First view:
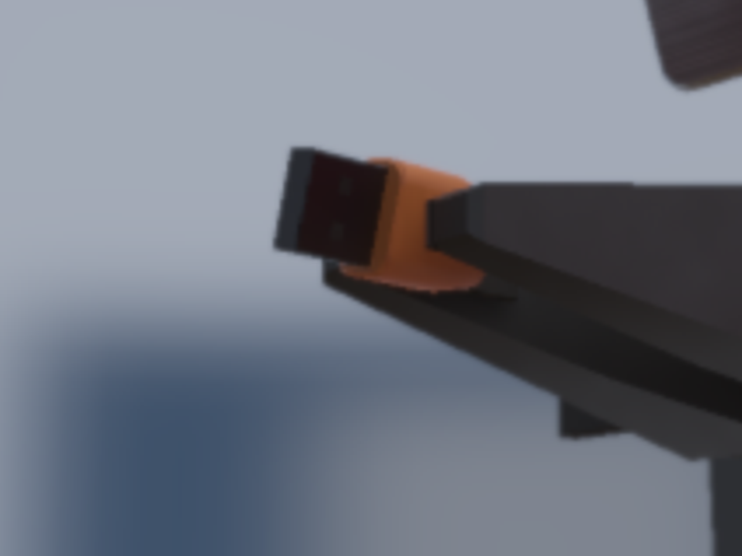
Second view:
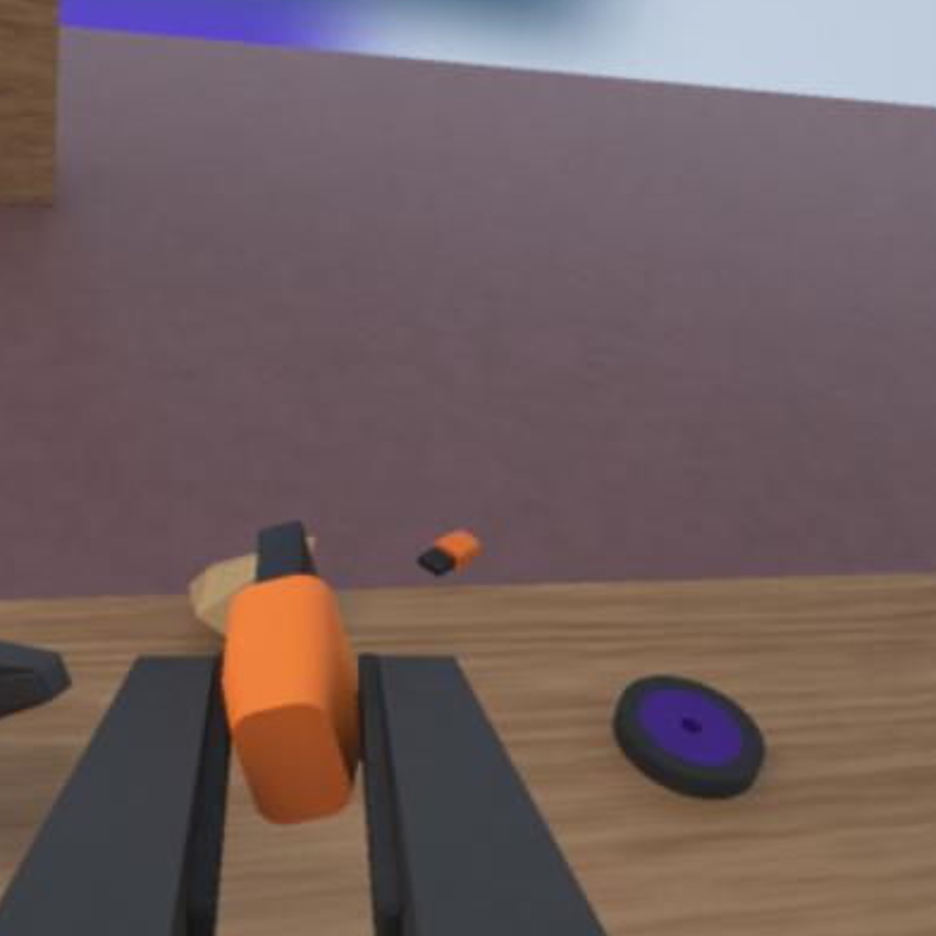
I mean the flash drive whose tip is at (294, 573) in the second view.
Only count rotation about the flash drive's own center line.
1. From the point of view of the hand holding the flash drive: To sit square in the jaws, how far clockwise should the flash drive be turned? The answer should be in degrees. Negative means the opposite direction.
15
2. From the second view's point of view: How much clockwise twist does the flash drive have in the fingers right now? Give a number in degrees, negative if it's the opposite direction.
-15
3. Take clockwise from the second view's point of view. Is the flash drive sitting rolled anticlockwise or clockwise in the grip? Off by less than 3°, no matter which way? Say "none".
Anticlockwise
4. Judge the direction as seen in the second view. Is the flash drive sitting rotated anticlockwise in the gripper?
Yes
